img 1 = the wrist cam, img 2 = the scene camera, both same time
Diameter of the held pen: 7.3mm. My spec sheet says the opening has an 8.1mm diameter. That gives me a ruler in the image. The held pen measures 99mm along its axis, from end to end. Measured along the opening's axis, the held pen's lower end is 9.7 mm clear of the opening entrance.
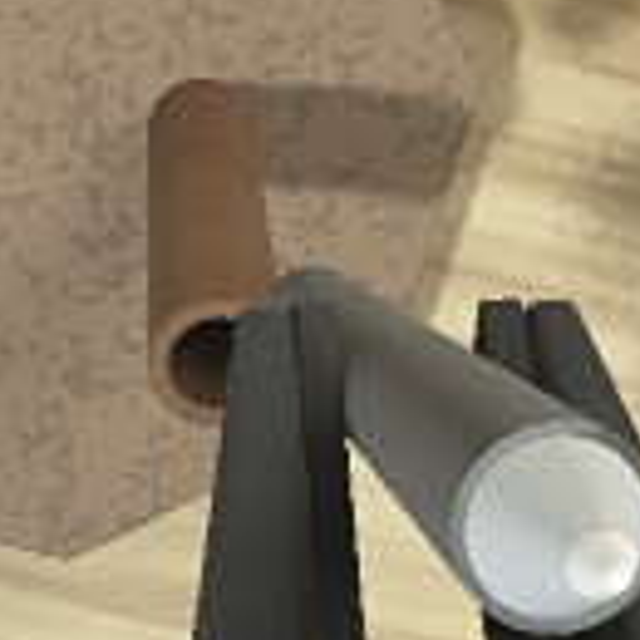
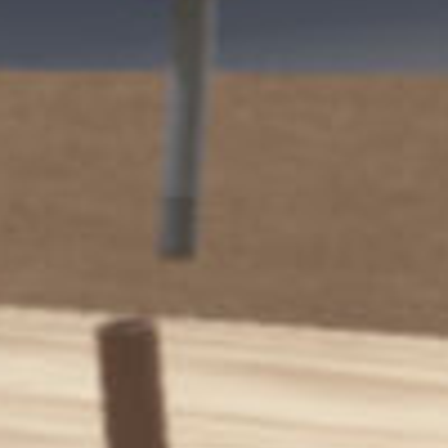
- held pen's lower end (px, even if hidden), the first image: (311, 311)
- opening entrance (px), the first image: (218, 365)
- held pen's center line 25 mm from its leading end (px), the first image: (347, 343)
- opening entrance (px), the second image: (126, 323)
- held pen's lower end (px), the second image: (177, 258)
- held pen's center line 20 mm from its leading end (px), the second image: (184, 143)
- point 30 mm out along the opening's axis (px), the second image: (111, 152)
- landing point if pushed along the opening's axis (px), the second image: (181, 312)
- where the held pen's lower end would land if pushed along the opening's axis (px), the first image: (302, 264)

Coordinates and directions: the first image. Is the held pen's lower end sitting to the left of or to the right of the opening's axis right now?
right

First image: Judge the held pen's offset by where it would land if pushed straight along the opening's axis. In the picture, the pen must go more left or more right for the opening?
More left

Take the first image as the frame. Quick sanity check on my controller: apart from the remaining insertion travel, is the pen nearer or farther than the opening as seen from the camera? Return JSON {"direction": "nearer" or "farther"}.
{"direction": "nearer"}

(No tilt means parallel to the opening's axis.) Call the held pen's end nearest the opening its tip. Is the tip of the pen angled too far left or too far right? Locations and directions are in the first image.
Too far left

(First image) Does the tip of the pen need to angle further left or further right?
Further right

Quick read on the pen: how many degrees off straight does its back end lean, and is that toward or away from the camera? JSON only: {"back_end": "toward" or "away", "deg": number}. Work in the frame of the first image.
{"back_end": "toward", "deg": 18}

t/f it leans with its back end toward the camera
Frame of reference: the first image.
true
